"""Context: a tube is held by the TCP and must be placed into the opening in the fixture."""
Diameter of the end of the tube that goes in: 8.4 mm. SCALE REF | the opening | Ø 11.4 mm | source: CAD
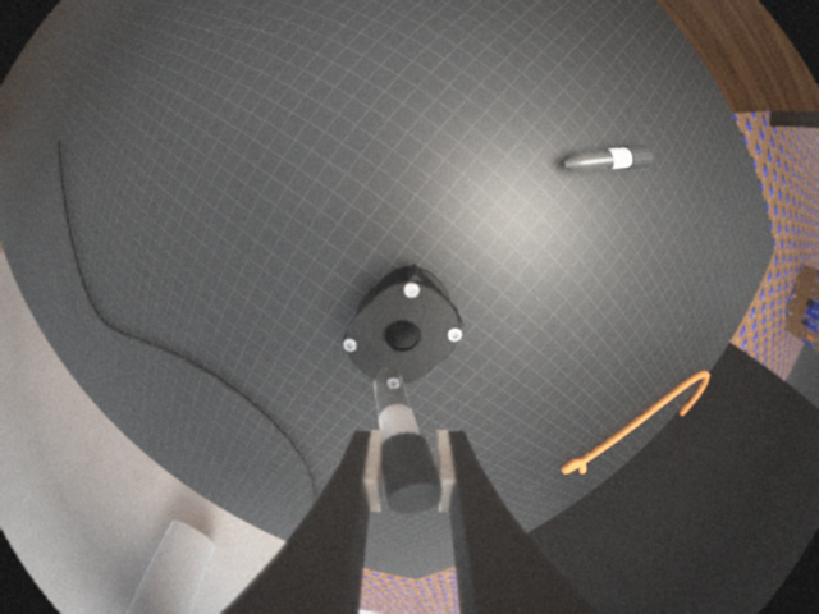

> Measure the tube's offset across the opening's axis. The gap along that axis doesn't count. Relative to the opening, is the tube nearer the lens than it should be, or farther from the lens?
Farther
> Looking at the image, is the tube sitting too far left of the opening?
Yes
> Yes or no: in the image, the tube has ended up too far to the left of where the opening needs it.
Yes
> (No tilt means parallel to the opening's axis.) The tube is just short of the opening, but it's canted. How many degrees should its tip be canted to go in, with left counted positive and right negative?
-10°
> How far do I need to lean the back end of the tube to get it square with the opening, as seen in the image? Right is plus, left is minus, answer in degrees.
-10°
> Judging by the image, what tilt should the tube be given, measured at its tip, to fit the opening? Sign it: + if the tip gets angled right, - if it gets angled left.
10°
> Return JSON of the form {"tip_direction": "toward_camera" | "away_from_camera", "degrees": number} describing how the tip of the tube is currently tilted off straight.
{"tip_direction": "away_from_camera", "degrees": 3}
